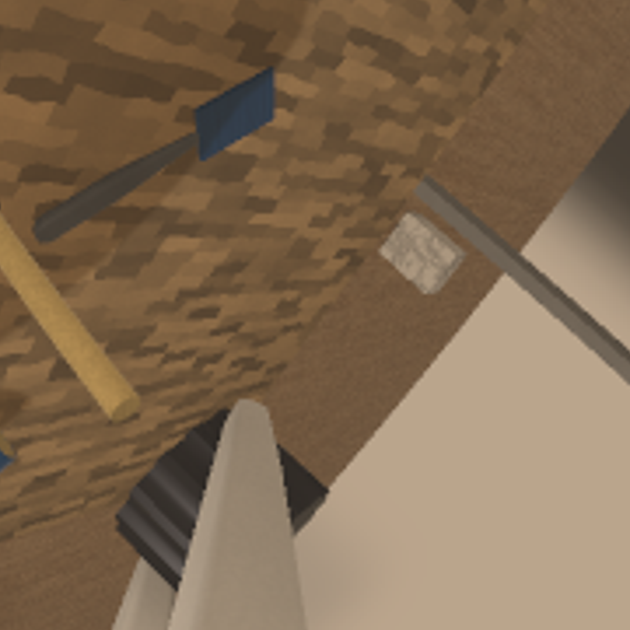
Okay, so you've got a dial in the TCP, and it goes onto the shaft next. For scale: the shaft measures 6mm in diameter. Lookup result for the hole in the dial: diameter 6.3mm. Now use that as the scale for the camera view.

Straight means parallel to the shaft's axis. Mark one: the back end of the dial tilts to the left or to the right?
right
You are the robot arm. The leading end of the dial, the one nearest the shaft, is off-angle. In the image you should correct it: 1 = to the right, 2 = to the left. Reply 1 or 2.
1
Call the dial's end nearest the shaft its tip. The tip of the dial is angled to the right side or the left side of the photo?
It is angled to the left side.
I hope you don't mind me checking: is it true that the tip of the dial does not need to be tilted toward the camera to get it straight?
Yes
